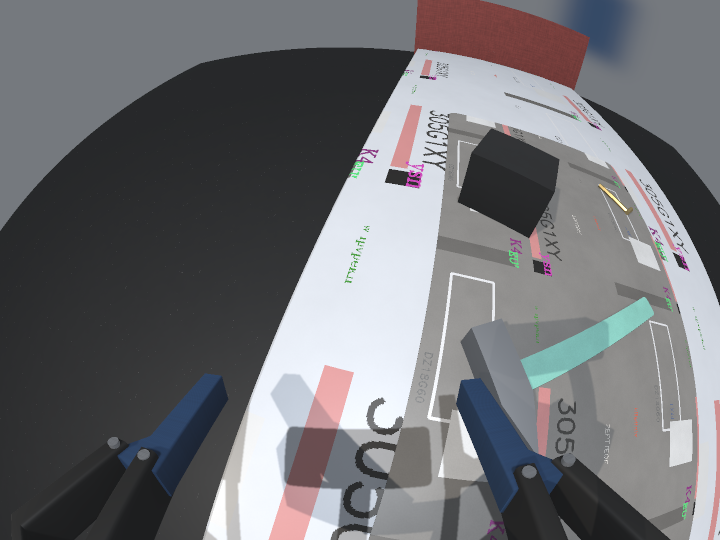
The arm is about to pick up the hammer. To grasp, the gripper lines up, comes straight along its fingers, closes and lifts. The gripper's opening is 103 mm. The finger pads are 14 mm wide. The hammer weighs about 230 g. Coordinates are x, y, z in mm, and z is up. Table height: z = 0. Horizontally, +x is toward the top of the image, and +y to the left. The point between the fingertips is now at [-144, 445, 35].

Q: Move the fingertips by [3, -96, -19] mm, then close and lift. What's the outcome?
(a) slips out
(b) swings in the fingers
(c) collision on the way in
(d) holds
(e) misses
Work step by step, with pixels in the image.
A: Open fingertips: [432, 395] and [588, 370]
Their height above the table: 16 mm
Way in: clear.
The fingers overlap it by 16 mm from their tips.
Width at the pads: 29 mm
Once gripped, the pads press on it about 10° from head-on.
Weight: about 230 g
Center of mass: [515, 375]
The pads can hold that.
Answer: d

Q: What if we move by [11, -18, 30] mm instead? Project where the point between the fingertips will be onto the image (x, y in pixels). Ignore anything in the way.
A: [385, 347]

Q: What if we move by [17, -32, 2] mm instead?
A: [413, 358]

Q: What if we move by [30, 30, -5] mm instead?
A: [279, 335]
